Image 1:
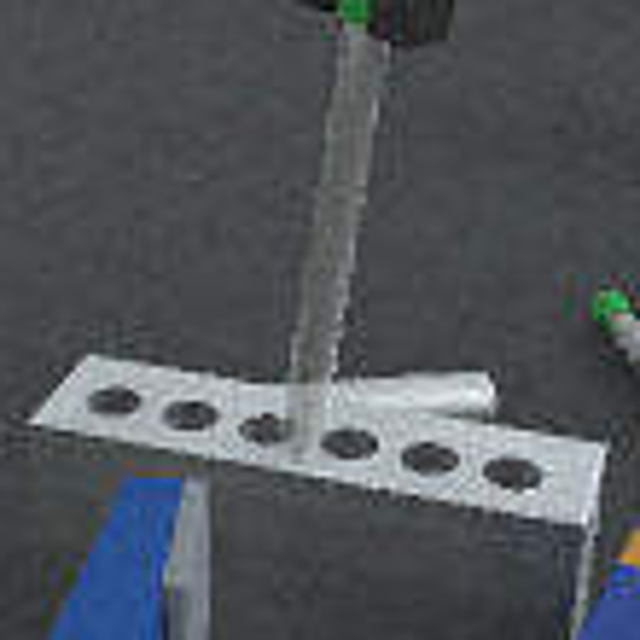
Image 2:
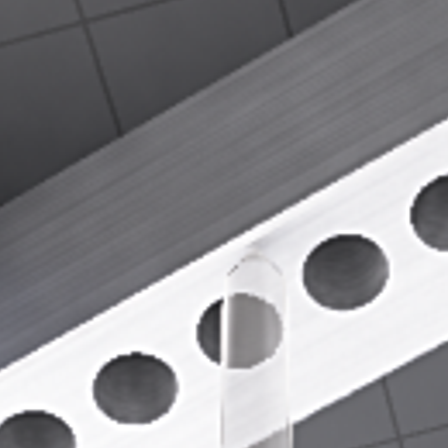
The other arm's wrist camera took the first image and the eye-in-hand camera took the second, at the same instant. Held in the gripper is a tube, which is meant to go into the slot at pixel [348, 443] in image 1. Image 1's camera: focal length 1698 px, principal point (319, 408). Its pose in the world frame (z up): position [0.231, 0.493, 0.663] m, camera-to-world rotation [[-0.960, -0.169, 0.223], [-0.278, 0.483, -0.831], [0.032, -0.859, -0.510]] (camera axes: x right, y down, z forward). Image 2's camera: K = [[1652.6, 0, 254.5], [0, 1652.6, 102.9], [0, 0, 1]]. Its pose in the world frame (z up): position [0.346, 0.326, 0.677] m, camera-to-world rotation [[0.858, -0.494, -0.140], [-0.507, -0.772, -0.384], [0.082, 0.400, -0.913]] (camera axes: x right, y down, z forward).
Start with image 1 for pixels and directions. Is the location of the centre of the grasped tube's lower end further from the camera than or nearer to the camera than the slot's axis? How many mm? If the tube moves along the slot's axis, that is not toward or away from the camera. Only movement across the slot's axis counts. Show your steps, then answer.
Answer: Image 1: tip at (297, 459), slot at (348, 443)
Image 2: tip at (255, 254), slot at (239, 331)
Let g be the gap along the axis, d the offset away from image 1's camera, and s the offset to the right in image 1
s ≈ -9.8 mm
In image 1 it looks -3.5 mm out along the axis: 0.85 g + 0.53 d + 0.01 s = -3.5
In image 2 it looks 3.4 mm across the axis (right is positive): 0.63 d - 0.78 s = 3.4
Solving: g = 0.2 mm, d = -6.7 mm
Answer: 6.7 mm nearer
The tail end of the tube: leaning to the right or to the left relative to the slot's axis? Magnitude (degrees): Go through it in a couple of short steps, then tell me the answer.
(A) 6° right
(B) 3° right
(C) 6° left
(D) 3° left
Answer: Tip at (297, 459)
50 mm back along its center line: (335, 225)
If it were straight, that would be at (304, 222)
The difference has a component of 31.2 px to the right
At about 5.62 px/mm, that's 31.2 / 5.62 = 5.6 mm
Its tail end leans asin(5.6 / 50) = 6° that way, so its tip points to the left
Answer: A
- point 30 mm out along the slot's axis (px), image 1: (354, 308)
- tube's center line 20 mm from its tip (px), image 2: (255, 346)
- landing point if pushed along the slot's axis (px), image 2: (254, 253)
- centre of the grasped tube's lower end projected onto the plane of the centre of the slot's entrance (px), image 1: (297, 460)
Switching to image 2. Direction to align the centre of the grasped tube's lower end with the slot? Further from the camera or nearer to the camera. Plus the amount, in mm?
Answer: 11.4 mm further
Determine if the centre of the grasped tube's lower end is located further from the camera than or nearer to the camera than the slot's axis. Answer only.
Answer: nearer
